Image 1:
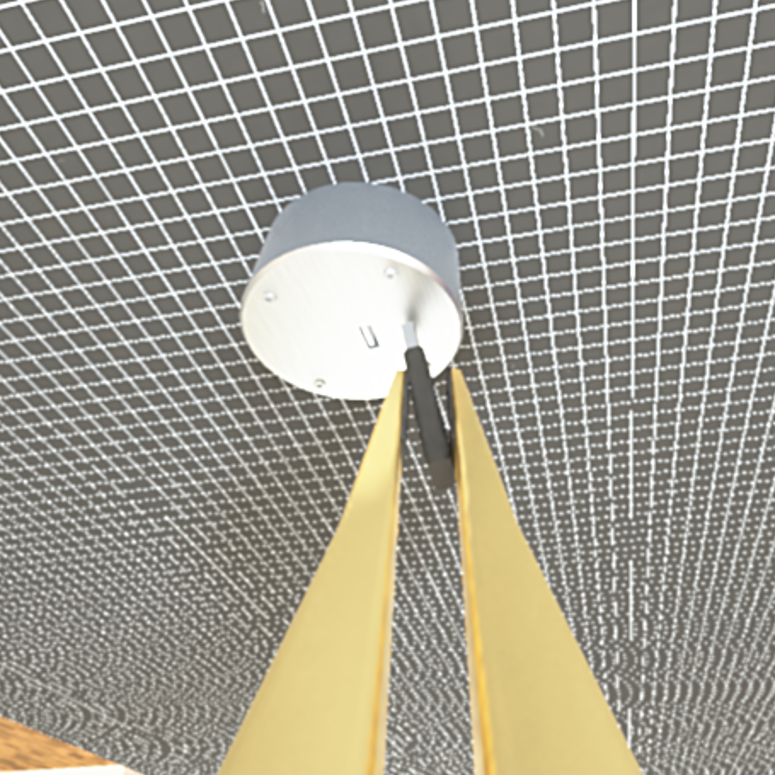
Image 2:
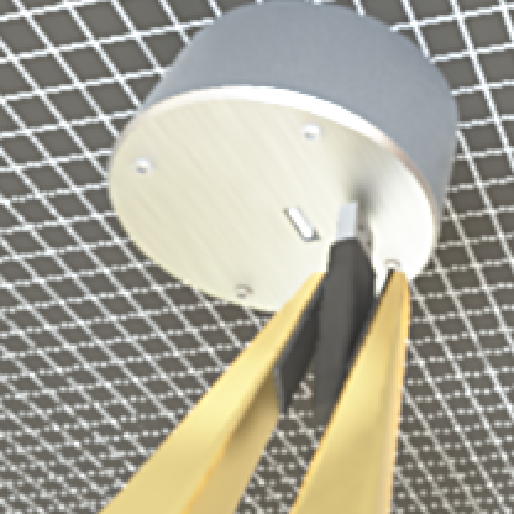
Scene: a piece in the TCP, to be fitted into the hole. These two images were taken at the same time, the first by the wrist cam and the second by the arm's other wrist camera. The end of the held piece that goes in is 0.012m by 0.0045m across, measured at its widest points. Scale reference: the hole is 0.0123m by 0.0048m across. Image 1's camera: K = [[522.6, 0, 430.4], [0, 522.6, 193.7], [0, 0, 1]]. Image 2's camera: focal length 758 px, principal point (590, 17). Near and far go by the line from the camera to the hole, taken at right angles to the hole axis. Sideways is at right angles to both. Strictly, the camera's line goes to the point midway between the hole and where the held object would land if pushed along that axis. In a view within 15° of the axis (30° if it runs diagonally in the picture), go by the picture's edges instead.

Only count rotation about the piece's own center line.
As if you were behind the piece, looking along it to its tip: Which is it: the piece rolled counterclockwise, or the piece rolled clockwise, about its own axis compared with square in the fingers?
counterclockwise
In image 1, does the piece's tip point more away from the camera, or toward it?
away
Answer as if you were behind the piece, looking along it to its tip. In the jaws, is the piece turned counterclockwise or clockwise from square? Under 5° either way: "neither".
counterclockwise
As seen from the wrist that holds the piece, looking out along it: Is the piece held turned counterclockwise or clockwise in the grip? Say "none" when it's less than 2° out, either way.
counterclockwise
